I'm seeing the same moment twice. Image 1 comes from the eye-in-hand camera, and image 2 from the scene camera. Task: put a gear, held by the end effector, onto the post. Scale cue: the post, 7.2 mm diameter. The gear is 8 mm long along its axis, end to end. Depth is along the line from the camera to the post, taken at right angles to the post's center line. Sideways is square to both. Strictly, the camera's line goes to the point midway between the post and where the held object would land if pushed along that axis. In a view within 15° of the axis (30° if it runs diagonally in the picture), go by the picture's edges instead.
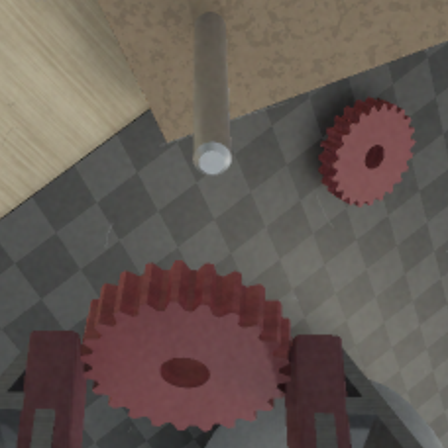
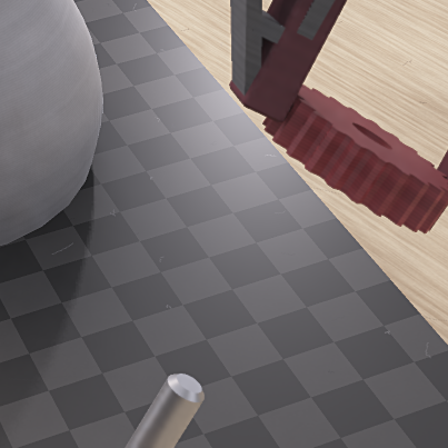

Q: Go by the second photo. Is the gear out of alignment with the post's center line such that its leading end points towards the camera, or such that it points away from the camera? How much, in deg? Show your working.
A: If it were straight, the gear would be seen about 73° from end-on
It's seen about 80° from end-on
Its back end leans 80 - 73 = 7° away from the camera, so its leading end points towards the camera
So: 7° towards
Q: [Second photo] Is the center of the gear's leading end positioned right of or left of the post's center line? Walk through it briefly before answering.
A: Leading end at (345, 175), post at (189, 383)
Gap along the axis ≈ 46.1 mm
Pushed straight on, it lands at (209, 392)
Its miss has a component of 21.8 px right
Scale that way ≈ 5.87 px/mm
Offset = 21.8 / 5.87 = 3.7 mm
So: Right
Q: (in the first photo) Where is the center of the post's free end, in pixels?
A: (212, 162)
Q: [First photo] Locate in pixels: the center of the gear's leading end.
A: (189, 333)
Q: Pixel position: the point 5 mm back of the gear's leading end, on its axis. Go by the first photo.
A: (186, 358)
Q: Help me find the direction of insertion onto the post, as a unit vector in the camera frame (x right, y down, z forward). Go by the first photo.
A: [0.00, -0.78, 0.62]
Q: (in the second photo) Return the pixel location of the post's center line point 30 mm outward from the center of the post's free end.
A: (274, 245)
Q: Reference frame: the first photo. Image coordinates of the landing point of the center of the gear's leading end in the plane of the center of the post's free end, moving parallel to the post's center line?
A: (191, 161)
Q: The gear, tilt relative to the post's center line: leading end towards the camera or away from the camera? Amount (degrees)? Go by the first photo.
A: 6° towards
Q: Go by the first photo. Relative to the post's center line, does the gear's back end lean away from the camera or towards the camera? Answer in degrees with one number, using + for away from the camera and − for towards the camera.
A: 6
